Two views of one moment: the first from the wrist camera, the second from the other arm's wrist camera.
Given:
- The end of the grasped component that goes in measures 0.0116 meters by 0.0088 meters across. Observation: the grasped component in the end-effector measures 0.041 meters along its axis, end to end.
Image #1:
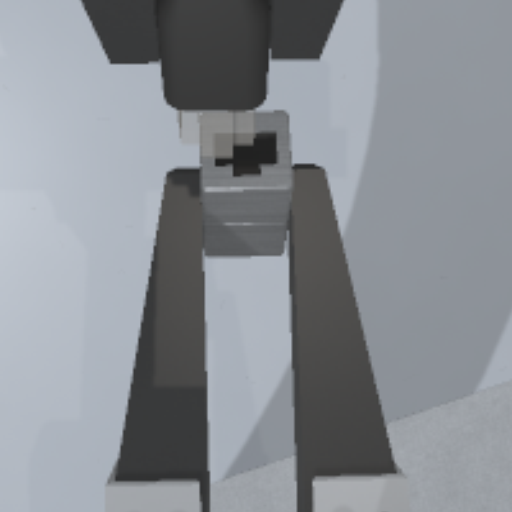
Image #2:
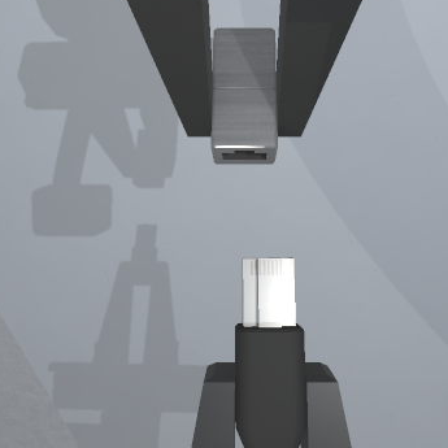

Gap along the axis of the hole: 27.6 mm
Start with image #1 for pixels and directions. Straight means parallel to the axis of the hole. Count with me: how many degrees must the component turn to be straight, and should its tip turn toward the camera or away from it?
4 degrees, away from the camera.
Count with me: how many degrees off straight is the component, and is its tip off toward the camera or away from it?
4 degrees, toward the camera.
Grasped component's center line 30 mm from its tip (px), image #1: [213, 9]
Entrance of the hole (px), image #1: [245, 148]
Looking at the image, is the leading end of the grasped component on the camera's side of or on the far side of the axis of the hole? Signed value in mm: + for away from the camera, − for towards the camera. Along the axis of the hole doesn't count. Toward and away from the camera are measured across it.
-10.5
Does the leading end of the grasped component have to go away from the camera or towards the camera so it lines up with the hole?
Away
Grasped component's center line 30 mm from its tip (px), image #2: [269, 397]
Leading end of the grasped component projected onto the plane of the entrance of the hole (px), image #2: [265, 145]
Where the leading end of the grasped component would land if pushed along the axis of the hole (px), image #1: [218, 199]
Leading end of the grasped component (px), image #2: [267, 257]
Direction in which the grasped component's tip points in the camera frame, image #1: [0.02, 0.58, 0.81]
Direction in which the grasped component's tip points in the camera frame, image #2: [-0.01, -0.97, 0.24]
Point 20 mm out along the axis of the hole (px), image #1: [247, 95]
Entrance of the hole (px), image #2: [244, 156]
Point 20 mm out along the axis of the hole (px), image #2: [244, 231]
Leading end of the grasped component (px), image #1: [217, 128]
